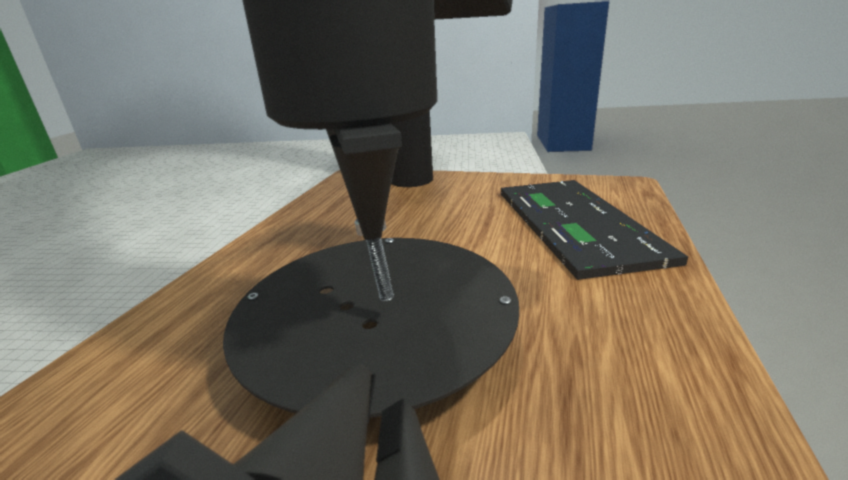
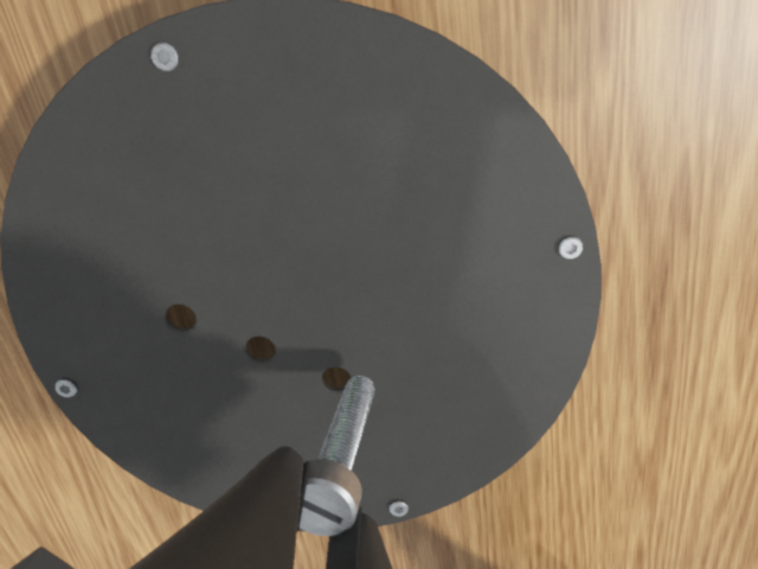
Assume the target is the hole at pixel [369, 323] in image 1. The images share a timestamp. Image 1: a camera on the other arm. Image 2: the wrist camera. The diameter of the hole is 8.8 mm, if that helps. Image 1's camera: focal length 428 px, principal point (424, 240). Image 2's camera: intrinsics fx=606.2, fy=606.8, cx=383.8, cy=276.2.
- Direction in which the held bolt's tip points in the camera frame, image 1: [0.17, 0.92, 0.35]
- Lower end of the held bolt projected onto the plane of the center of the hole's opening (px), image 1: (389, 318)
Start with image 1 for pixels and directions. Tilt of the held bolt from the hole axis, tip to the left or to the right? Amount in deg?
Right, 5°
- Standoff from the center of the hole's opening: 14 mm
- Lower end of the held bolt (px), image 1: (386, 297)
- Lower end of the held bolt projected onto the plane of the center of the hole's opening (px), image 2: (363, 359)
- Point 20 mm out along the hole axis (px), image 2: (329, 423)
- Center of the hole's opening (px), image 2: (336, 380)
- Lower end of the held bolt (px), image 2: (360, 387)
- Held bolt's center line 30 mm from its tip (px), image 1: (375, 246)
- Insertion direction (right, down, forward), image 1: [0.06, 0.89, 0.44]
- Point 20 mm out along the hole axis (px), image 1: (365, 292)
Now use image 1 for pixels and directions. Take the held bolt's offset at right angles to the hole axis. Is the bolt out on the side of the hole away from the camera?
Yes
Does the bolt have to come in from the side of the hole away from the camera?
Yes
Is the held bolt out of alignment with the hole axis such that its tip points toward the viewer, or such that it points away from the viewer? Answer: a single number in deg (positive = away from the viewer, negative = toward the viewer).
-7
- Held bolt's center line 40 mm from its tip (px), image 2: (325, 490)
